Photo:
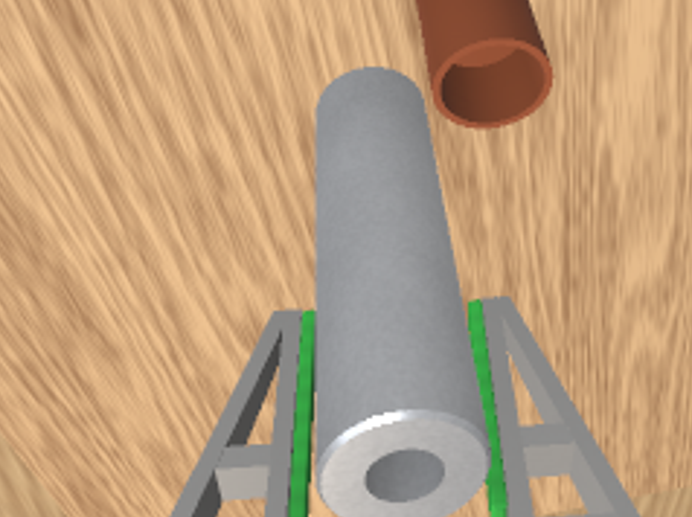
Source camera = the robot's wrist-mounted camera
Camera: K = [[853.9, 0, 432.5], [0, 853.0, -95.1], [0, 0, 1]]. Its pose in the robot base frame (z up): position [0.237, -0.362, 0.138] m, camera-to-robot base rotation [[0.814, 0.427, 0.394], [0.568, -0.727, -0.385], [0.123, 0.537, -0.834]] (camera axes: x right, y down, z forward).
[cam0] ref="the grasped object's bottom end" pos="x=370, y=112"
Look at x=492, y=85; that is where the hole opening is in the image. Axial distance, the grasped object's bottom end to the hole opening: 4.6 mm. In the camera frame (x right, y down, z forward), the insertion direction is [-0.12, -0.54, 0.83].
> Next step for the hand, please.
Tilt the grasped object's tail end 9° away from the viewer, pivoting on its tip. Move the grasped object 22 mm to the right and 3 mm away from the viewer. Then slide it straight in.
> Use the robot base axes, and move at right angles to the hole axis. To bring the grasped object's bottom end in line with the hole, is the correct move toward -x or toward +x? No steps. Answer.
+x
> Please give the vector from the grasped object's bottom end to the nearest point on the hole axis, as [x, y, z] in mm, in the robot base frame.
[18.6, 12.0, 0.0]
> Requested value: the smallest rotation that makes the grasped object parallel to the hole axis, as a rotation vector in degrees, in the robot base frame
[8, 5, 0]
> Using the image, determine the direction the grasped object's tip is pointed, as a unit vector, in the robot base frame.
[0.09, -0.13, -0.99]
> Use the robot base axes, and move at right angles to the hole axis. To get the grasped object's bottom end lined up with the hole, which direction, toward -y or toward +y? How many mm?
+y, 12 mm
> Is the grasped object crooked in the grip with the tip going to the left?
yes
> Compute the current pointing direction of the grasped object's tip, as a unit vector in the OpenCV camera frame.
[-0.12, -0.40, 0.91]
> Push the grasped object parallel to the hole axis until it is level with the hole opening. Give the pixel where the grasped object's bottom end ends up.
x=369, y=93
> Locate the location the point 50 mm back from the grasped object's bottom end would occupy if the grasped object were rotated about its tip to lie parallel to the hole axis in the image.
x=396, y=415
